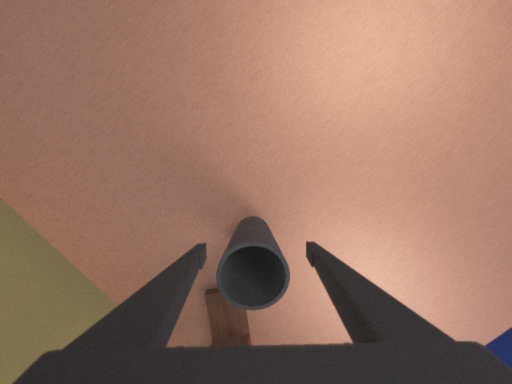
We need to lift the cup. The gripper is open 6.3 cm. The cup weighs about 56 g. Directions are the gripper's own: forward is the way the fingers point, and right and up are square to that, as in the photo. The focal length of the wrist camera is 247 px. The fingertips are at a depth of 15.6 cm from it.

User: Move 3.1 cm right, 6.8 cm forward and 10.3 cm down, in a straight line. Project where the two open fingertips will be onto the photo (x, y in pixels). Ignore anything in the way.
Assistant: (255, 320) and (319, 319)

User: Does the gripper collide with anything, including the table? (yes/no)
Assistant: yes
